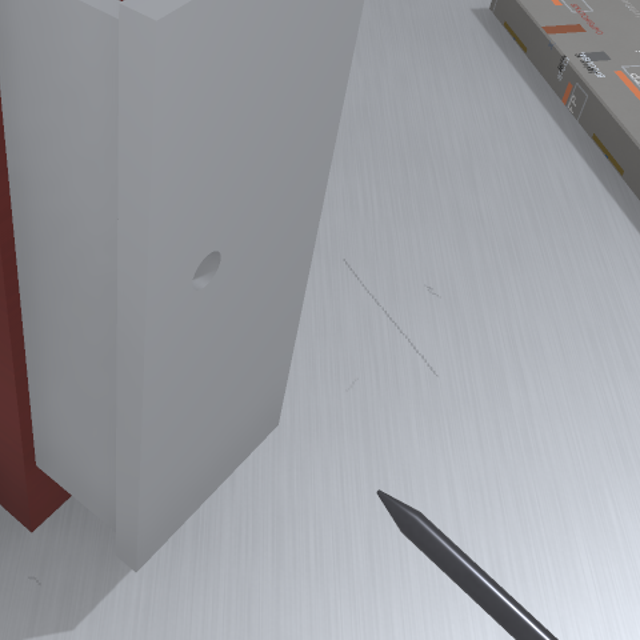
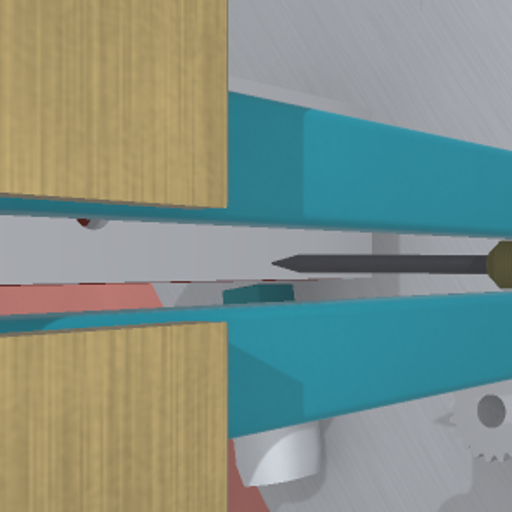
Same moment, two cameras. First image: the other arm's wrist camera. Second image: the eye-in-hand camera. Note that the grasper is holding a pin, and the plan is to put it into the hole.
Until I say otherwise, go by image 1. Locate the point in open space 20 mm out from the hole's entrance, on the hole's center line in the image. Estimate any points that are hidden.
(327, 345)
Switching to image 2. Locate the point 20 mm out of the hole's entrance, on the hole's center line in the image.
(172, 210)
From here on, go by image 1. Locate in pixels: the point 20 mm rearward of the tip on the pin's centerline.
(511, 616)
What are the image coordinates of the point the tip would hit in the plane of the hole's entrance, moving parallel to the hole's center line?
(161, 342)
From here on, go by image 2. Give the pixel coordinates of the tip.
(272, 263)
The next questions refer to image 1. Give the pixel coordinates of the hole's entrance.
(206, 270)
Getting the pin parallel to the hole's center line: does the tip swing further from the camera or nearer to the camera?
Further
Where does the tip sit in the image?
(377, 491)
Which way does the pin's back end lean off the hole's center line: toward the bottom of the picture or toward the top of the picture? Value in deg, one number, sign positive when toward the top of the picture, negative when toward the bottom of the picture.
-10
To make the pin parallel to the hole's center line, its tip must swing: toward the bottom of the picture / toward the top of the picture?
Down
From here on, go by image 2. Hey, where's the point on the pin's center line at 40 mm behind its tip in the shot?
(491, 264)
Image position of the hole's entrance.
(93, 212)
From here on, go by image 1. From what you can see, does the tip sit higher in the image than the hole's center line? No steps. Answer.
No
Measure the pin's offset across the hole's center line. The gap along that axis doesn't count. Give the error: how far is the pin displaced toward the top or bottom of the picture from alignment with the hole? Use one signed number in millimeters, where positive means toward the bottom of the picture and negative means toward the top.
+12 mm
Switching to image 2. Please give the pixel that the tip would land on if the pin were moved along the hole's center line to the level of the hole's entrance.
(133, 263)
